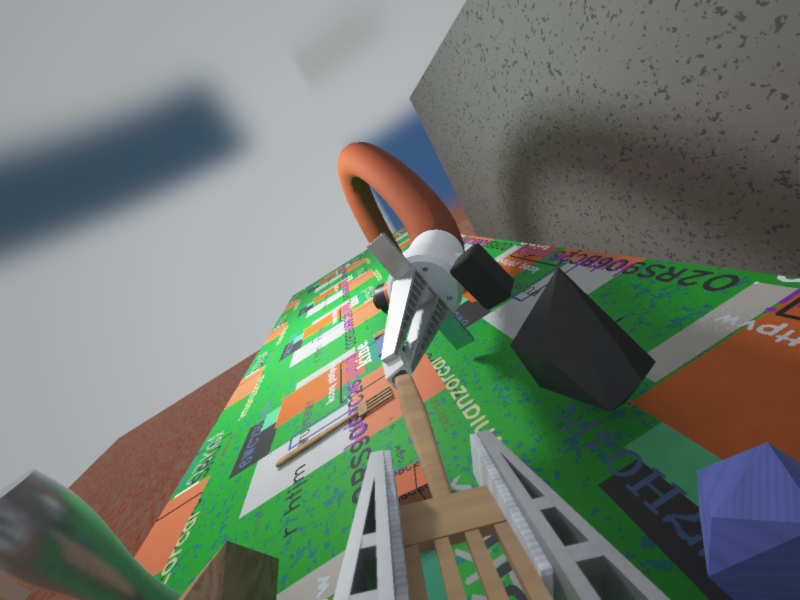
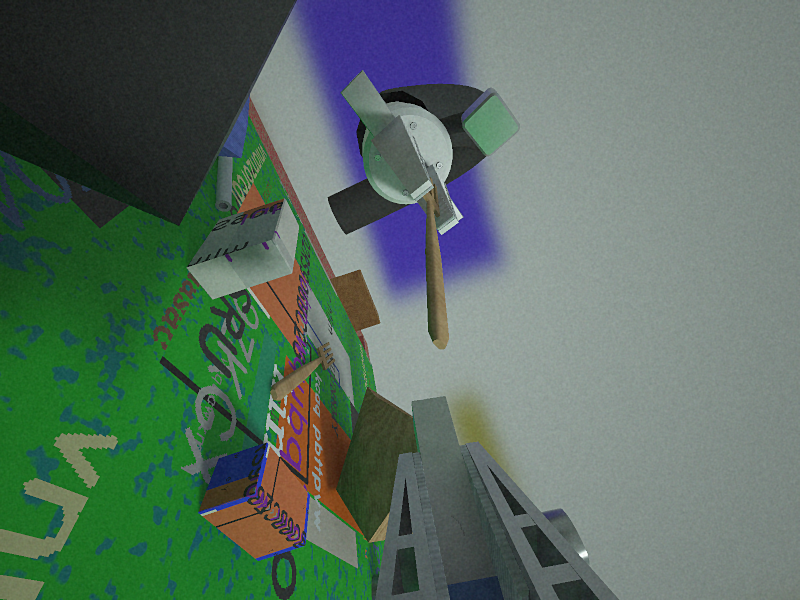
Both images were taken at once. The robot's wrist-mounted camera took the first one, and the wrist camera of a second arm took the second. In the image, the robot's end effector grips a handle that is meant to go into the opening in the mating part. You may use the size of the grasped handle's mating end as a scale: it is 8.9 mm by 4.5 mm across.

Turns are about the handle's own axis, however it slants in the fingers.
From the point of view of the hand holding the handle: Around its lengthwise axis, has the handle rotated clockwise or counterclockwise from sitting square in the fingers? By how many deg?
counterclockwise, 2°
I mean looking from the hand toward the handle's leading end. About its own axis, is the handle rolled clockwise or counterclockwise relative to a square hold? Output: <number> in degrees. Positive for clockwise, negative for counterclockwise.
-2
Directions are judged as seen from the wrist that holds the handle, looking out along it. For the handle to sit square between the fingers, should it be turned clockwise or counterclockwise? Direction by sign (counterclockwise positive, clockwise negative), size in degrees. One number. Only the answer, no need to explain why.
-2
